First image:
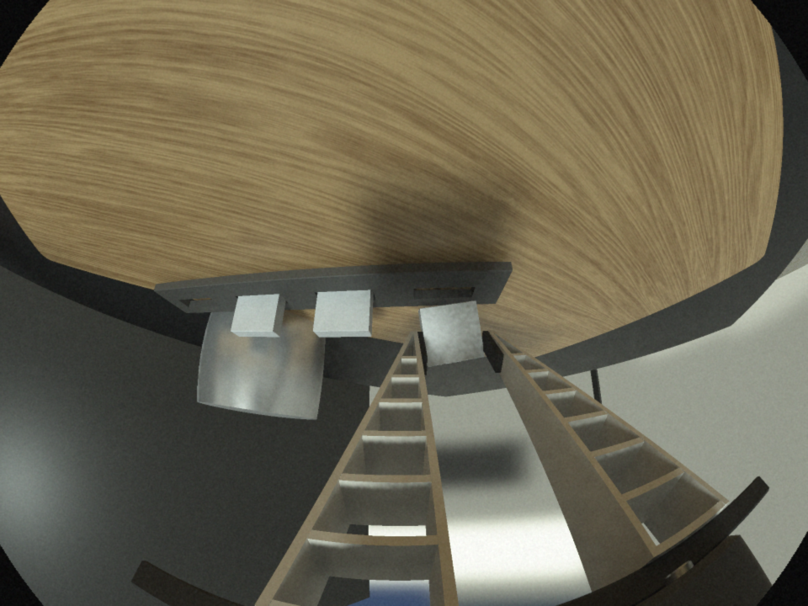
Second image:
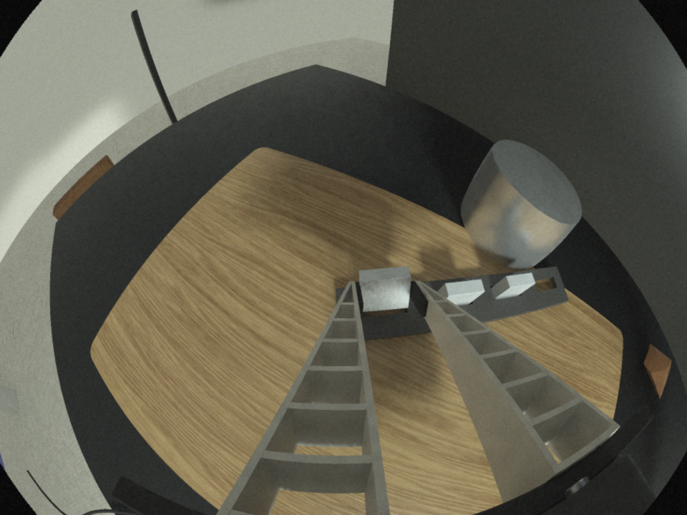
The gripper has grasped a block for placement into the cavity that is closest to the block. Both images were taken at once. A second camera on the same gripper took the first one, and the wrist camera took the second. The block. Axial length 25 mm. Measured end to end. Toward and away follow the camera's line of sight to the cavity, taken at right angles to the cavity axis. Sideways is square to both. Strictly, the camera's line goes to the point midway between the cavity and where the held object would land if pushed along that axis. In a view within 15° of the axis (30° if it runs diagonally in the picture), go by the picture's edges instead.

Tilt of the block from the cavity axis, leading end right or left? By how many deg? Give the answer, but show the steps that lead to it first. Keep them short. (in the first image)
Leading end at (446, 305)
20 mm back along its center line: (453, 350)
If it were straight, that would be at (449, 349)
The difference has a component of 4.1 px right
At about 2.35 px/mm, that's 4.1 / 2.35 = 1.7 mm
Its rear end leans asin(1.7 / 20) = 5° that way, so its leading end points left
Answer: Left, 5 degrees
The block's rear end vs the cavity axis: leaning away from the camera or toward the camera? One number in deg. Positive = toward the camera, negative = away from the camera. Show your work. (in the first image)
If it were straight, the block would be seen about 66° from end-on
It's seen about 85° from end-on
Its rear end leans 85 - 66 = 19° away from the camera, so its leading end points toward the camera
Answer: -19
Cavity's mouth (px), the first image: (443, 293)
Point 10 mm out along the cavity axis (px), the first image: (445, 313)
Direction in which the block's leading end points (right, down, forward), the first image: [-0.14, -0.98, 0.10]
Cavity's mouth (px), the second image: (384, 306)
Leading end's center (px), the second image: (385, 304)
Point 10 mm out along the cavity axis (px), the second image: (387, 300)
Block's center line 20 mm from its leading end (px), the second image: (384, 280)
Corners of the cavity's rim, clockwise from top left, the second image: (360, 299), (405, 296), (408, 312), (362, 316)
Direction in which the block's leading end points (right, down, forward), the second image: [0.14, 0.73, 0.67]
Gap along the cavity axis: 6.5 mm
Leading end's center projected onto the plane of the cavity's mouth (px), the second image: (383, 307)
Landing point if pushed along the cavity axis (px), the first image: (445, 292)
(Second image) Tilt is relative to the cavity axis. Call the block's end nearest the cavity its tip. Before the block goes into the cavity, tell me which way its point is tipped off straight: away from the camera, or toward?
Toward
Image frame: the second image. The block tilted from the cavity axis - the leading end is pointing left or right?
Right
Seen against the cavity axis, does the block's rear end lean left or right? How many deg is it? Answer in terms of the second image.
Left, 17 degrees
